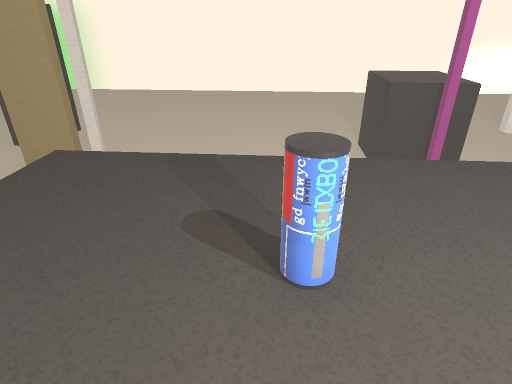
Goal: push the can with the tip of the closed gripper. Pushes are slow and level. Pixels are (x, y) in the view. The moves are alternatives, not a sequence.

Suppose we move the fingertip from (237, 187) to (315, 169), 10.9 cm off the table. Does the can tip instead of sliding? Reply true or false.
true

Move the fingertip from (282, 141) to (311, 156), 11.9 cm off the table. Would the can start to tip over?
Yes
